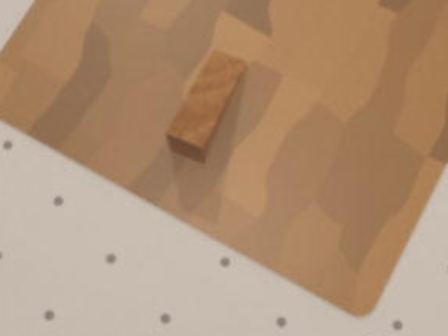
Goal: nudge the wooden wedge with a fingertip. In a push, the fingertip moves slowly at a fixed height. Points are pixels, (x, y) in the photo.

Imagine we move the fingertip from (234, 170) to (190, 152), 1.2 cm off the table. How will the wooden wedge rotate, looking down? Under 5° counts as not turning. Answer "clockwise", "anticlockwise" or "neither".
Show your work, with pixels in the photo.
In the photo, it goes mostly left.
The center of mass is at (202, 114).
The push's line passes below the center of mass.
Pushing left, below the center of mass, turns it clockwise.
Answer: clockwise
